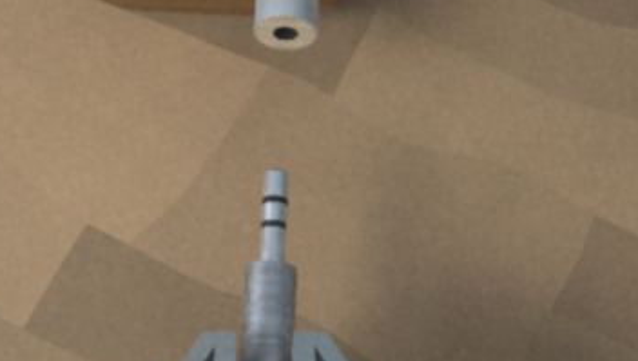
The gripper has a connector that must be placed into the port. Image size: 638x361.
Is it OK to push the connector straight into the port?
Yes. It's lined up and straight, so guide it straight in.
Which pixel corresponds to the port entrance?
[285, 33]
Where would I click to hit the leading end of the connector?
[276, 171]
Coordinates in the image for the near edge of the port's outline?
[286, 26]
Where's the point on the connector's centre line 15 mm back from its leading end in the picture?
[270, 275]
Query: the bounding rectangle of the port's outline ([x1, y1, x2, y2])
[272, 26, 298, 40]
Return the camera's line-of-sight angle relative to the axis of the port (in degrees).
57.5
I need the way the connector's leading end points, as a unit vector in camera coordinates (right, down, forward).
[0.06, -0.90, 0.43]
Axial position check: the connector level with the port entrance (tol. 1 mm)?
No
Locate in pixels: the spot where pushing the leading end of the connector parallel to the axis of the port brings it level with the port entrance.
[284, 33]
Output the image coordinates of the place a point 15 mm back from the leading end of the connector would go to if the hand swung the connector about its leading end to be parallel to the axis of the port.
[271, 275]
